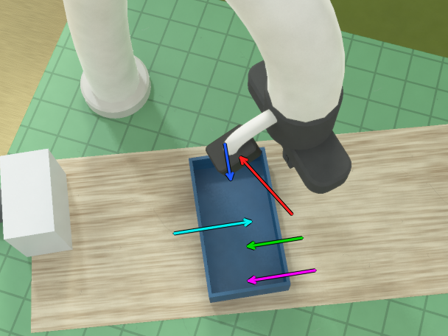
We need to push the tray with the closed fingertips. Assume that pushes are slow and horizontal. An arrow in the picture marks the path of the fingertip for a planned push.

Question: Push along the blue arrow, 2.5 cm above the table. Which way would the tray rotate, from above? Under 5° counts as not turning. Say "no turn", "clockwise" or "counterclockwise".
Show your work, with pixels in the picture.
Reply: The push goes from (224, 144) to (230, 179).
In the picture, it goes mostly down.
The center of mass is at (237, 224).
The push's line passes through the center of mass.
Pushing down, through the center of mass, slides it with almost no turn.
Answer: no turn
